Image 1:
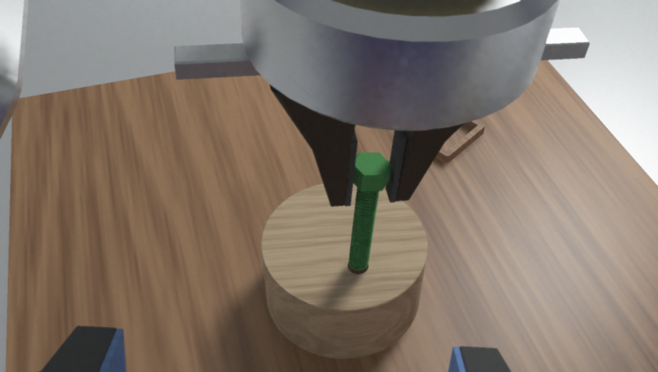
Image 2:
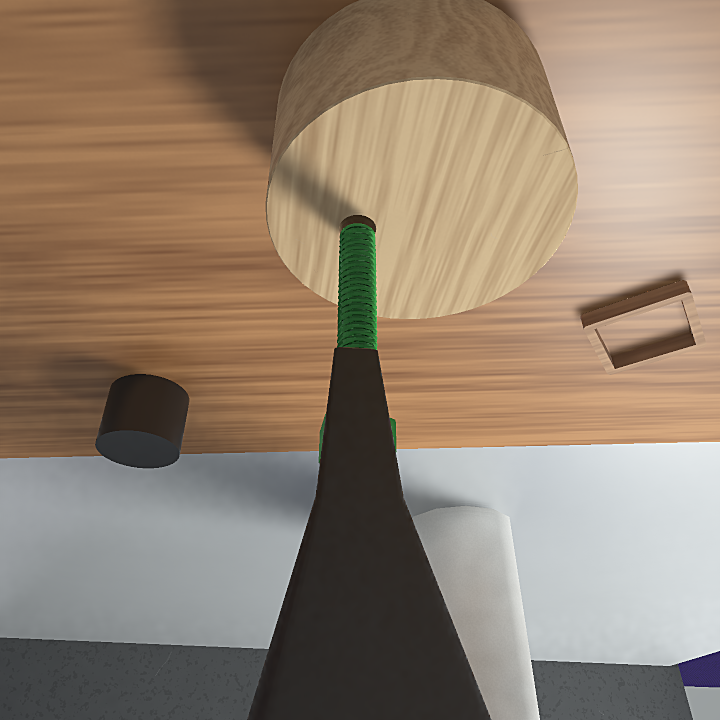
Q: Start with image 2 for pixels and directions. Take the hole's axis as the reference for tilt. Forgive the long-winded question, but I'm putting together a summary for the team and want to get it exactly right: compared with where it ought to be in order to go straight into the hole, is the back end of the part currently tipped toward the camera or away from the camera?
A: Away

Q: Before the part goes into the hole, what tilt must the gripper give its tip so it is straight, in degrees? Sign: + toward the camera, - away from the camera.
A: -3°

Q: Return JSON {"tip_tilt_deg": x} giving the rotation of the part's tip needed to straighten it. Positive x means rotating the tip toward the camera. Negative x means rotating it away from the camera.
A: {"tip_tilt_deg": -3}
